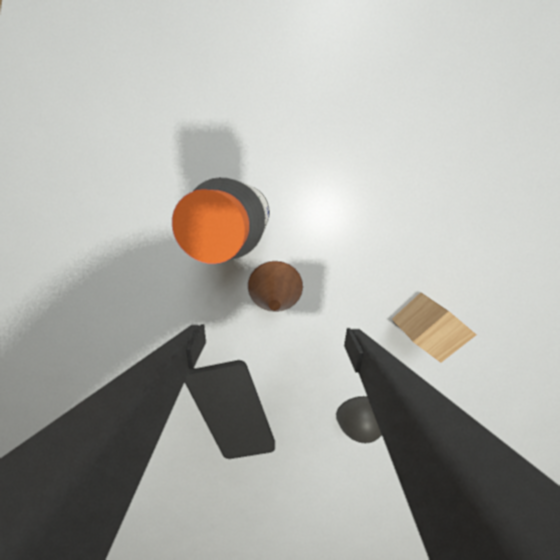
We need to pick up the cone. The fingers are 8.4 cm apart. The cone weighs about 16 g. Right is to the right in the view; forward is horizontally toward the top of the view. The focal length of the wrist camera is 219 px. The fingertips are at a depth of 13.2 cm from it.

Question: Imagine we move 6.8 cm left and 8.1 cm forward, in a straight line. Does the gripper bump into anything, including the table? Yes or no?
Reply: Yes

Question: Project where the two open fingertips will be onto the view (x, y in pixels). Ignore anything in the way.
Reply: [39, 188] and [218, 194]

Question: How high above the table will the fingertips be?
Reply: 6.7 cm
